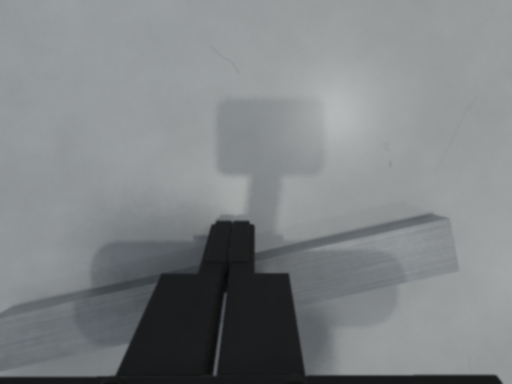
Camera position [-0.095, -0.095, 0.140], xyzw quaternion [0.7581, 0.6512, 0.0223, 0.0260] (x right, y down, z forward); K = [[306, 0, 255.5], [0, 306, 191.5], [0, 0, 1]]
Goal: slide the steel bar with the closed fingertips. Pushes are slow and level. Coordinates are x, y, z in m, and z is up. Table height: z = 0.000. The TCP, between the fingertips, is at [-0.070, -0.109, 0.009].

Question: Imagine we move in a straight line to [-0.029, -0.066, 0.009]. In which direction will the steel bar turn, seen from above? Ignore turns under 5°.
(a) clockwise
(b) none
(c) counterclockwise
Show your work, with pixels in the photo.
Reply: The push goes from [233, 234] to [344, 309].
In the photo, it goes mostly right.
The center of mass is at [222, 289].
The push's line passes above the center of mass.
Pushing right, above the center of mass, turns it clockwise.
Answer: a
